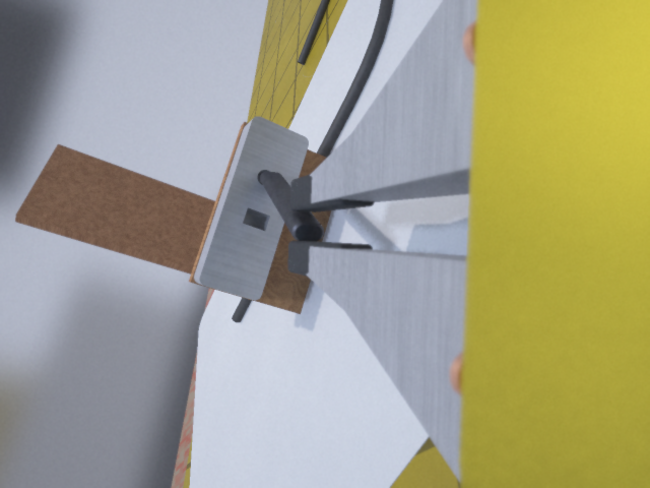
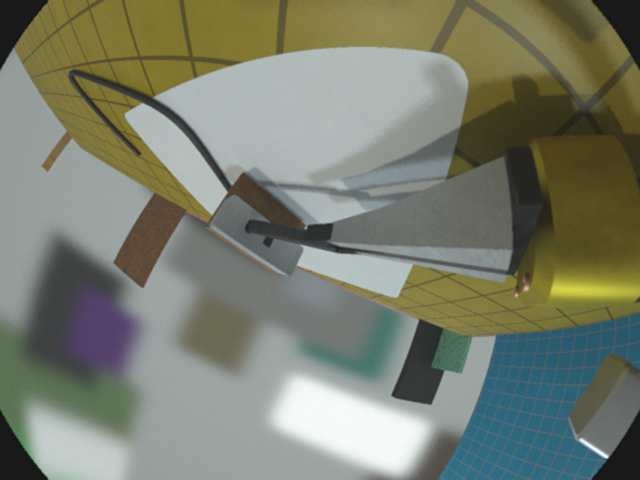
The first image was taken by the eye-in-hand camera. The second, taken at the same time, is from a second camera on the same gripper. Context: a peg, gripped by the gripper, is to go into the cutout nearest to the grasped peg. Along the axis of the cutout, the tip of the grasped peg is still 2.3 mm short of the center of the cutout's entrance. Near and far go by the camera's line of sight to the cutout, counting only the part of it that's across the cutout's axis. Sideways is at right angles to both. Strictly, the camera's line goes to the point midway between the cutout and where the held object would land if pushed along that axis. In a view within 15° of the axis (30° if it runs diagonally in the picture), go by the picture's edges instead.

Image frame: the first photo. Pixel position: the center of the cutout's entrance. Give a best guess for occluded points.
(269, 179)

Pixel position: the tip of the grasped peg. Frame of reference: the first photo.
(271, 178)

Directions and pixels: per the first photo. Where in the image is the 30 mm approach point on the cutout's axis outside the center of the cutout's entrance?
(293, 167)

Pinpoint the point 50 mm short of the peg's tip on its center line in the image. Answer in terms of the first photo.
(297, 216)

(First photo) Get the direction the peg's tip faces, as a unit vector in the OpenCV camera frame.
[-0.27, -0.36, 0.89]

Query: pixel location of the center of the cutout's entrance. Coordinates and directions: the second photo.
(250, 226)

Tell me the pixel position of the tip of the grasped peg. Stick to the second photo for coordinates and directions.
(251, 226)

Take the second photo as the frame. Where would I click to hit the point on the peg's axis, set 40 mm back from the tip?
(299, 236)

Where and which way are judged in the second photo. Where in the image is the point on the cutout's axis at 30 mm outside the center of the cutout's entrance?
(271, 222)

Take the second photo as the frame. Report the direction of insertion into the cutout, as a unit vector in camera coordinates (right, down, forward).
[-0.66, 0.01, 0.75]

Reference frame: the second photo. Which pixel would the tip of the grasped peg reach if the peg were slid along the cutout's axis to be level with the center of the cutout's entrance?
(250, 226)

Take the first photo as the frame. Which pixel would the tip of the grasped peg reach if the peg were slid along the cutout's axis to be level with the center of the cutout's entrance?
(269, 179)

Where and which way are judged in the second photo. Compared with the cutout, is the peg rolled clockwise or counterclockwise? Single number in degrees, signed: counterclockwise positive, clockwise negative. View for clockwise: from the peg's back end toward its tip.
17

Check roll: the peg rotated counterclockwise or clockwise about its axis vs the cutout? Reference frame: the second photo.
Counterclockwise

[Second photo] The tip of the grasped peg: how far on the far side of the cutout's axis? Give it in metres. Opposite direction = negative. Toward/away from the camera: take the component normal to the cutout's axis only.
0.000

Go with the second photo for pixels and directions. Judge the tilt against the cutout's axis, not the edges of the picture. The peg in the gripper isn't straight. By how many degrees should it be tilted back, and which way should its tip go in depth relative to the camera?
18°, tip away from the camera

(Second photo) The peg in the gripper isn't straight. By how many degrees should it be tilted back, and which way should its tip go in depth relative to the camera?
18°, tip away from the camera

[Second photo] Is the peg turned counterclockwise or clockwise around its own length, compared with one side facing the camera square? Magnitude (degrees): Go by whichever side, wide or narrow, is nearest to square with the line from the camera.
Clockwise, 8°

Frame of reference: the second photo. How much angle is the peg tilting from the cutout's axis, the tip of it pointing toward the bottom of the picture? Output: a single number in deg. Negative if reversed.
-15

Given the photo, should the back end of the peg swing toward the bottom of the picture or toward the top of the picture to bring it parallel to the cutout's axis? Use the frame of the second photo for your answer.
Up

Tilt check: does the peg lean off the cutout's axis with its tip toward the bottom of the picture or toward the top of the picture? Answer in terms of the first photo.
Up

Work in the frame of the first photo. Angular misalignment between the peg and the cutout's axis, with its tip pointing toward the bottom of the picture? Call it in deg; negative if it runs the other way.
-16
